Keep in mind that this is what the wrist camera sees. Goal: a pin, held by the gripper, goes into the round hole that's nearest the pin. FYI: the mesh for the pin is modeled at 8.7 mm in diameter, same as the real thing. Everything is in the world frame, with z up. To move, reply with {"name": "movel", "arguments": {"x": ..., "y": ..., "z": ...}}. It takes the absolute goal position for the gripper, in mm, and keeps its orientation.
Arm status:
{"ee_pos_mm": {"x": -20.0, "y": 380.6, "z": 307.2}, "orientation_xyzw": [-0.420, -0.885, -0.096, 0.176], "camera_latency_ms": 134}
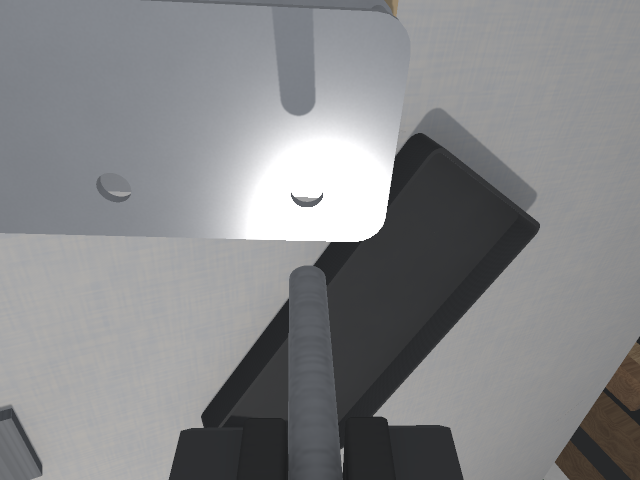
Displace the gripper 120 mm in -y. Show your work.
Now at {"x": -20.0, "y": 380.6, "z": 307.2}
Move by {"x": 0.0, "y": -120.0, "z": 0.0}
x: -20.0 + 0.0 = -20.0
y: 380.6 - 120.0 = 260.6
z: 307.2 + 0.0 = 307.2
Answer: {"name": "movel", "arguments": {"x": -20.0, "y": 260.6, "z": 307.2}}
